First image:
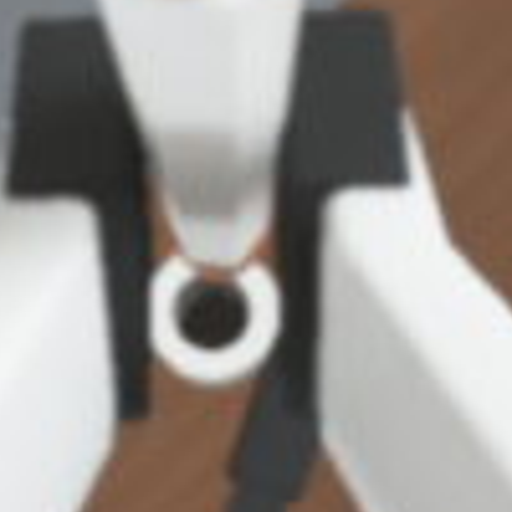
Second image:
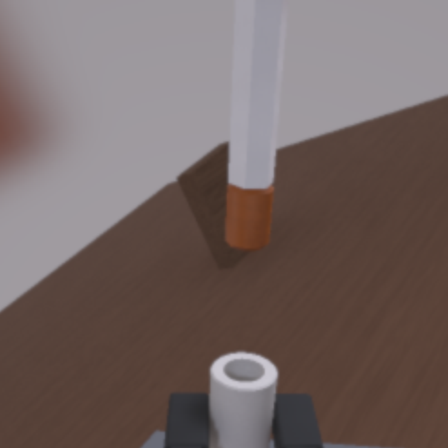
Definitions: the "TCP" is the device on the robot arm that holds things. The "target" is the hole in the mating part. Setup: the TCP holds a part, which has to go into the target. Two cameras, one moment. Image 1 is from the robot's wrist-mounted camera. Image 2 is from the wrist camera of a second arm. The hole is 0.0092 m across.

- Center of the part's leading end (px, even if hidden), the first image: [219, 236]
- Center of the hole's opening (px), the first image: [211, 311]
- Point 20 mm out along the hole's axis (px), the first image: [208, 298]
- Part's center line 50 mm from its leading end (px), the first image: [211, 155]
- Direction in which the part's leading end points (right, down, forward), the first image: [0.02, 0.10, 0.99]
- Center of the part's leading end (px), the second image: [246, 244]
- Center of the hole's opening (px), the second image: [244, 370]
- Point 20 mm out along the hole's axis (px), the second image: [249, 285]
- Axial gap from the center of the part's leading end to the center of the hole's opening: 26.1 mm
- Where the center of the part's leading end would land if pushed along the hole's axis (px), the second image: [240, 356]
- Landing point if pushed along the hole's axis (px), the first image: [221, 262]
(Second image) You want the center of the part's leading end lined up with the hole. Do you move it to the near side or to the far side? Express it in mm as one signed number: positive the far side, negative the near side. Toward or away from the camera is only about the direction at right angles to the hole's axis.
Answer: -5.5
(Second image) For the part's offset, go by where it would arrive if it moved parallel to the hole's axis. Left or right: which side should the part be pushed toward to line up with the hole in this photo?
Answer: right
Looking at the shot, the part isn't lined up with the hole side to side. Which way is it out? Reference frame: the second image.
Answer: Left
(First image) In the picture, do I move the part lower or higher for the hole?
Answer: Move it lower in the picture.
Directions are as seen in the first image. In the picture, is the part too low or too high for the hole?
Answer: It's too high in the picture.
